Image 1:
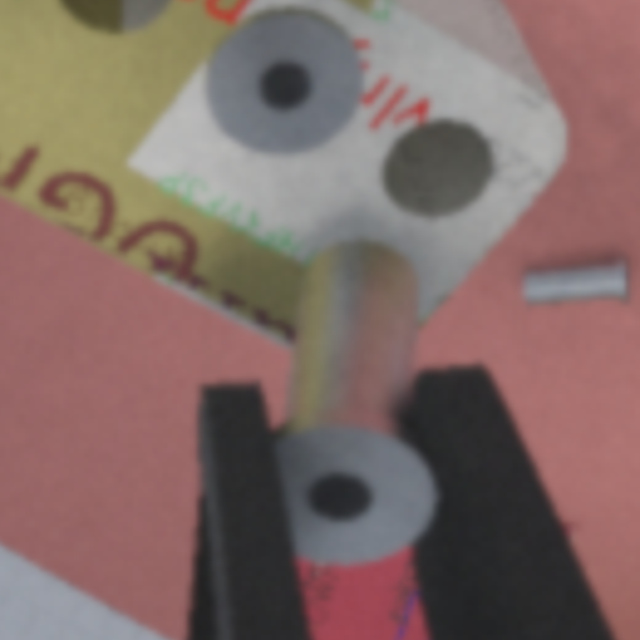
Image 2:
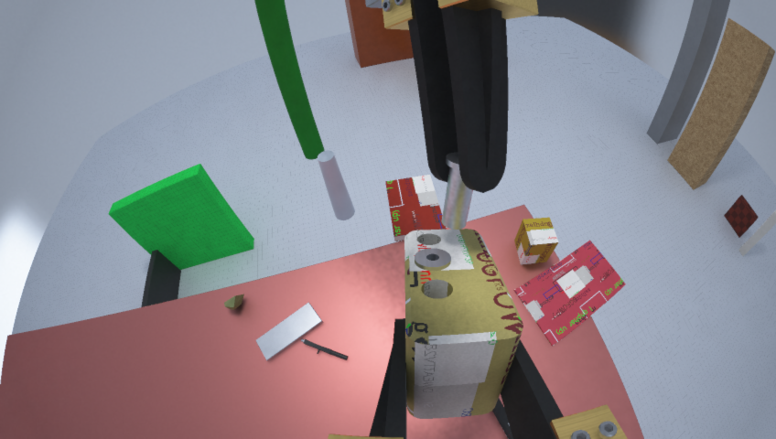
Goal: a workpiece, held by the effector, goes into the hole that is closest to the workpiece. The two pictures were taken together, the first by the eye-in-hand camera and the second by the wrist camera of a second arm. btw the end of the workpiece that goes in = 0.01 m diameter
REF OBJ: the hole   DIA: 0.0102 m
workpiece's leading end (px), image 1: (360, 288)
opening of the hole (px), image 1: (438, 169)
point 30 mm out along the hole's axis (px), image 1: (507, 375)
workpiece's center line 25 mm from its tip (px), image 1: (342, 478)
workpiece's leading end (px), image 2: (453, 222)
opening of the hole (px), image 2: (429, 239)
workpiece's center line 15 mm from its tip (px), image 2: (459, 189)
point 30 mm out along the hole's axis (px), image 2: (429, 169)
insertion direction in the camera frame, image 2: [0.04, 0.91, 0.40]
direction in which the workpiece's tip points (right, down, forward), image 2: [-0.05, 0.84, 0.54]
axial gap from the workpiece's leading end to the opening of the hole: 8.8 mm
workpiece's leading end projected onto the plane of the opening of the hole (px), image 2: (452, 241)
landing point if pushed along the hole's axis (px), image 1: (348, 233)

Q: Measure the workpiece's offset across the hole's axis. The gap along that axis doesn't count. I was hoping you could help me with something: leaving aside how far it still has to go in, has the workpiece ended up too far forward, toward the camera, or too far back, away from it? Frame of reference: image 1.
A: back

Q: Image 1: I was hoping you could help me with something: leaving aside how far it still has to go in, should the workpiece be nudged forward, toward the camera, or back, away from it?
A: forward

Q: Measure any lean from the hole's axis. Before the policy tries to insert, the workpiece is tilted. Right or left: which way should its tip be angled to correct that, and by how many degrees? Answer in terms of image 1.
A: Left, 10 degrees

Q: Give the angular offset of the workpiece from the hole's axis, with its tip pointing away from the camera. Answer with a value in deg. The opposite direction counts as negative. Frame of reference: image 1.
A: 4

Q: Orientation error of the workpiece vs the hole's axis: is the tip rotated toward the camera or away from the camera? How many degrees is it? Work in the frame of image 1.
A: away, 4°

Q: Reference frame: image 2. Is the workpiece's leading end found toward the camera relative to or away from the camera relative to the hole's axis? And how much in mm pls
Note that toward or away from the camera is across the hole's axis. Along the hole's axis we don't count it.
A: toward, 1.6 mm

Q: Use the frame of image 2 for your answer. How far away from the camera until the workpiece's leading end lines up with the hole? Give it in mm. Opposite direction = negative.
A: 1.6
